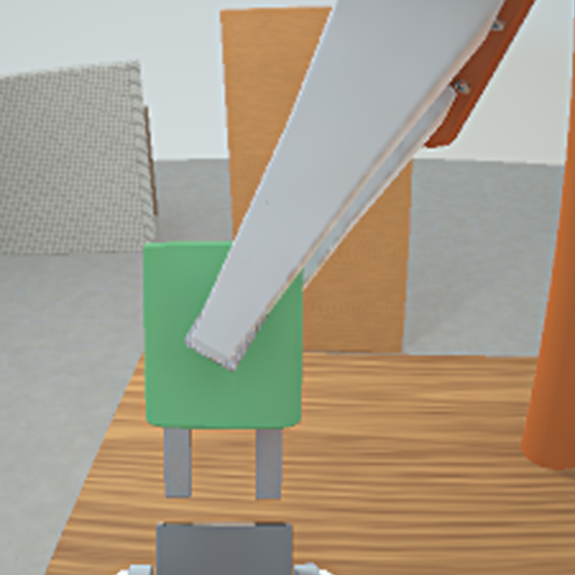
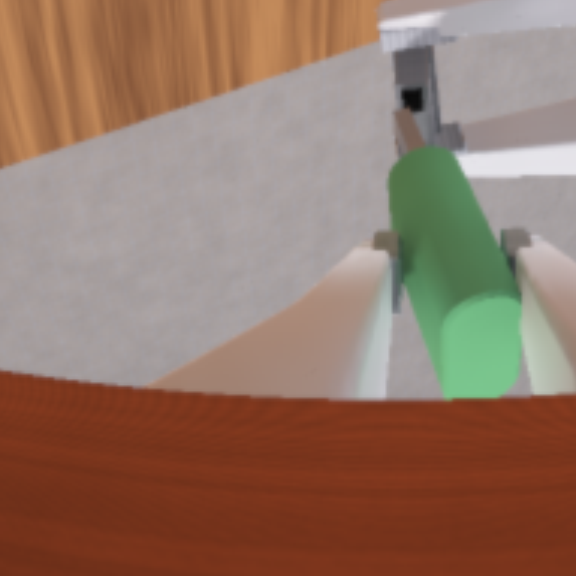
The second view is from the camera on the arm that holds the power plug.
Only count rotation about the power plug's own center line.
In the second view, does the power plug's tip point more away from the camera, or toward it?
away

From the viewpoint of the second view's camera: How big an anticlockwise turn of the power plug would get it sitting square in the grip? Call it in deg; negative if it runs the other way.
0

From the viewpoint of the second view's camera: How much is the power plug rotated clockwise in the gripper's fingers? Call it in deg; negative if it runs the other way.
0
